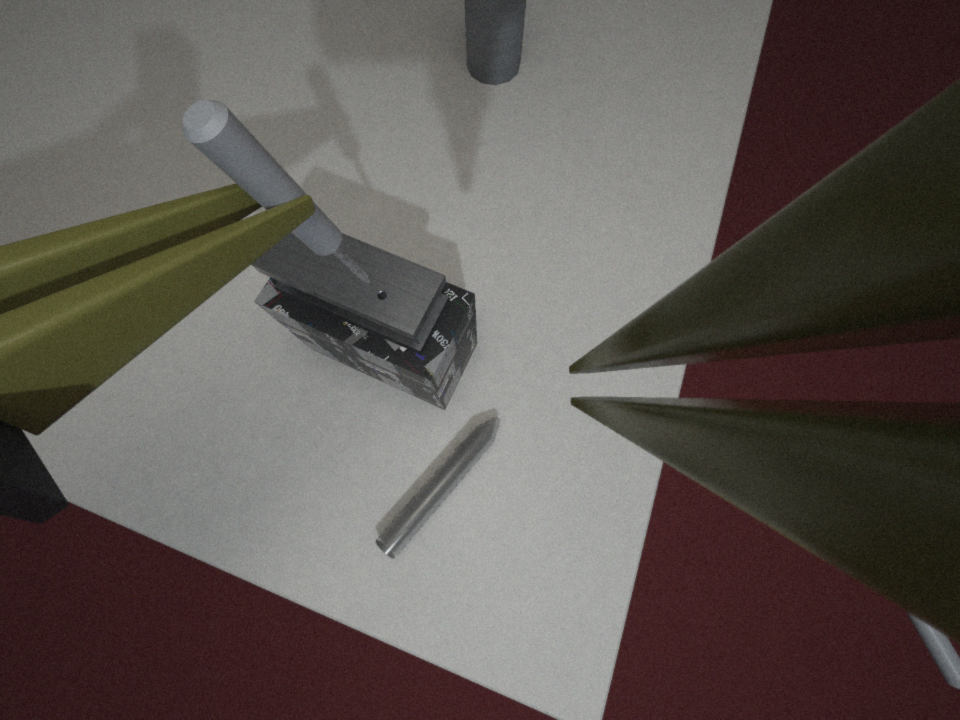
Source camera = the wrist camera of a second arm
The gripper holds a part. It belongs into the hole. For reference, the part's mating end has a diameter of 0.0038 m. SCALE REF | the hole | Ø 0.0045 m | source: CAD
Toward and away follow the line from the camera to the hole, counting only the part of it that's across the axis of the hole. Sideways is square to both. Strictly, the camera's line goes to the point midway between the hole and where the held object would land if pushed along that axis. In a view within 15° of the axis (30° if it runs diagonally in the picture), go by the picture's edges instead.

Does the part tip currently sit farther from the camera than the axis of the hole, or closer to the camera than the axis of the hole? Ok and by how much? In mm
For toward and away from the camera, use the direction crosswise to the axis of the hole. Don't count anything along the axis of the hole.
4.2 mm closer
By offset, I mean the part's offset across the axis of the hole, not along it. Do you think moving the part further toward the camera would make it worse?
Yes
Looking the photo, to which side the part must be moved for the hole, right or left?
Right
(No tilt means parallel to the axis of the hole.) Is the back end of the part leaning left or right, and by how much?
Left, 10°
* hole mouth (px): (382, 295)
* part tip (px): (369, 282)
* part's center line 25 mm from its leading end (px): (342, 256)
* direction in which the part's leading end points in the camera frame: [0.18, 0.25, 0.95]
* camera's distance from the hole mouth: 22.7 cm
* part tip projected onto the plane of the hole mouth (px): (381, 304)
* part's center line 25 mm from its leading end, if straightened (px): (353, 253)
